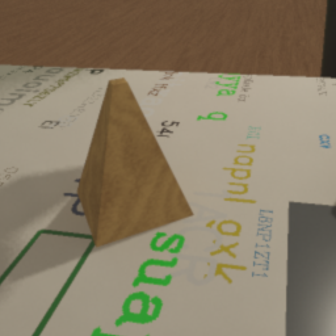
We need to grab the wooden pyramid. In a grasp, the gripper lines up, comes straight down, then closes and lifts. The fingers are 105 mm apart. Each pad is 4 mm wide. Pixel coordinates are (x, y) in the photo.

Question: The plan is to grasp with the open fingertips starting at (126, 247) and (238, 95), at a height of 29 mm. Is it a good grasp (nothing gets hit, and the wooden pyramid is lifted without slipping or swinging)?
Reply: No.
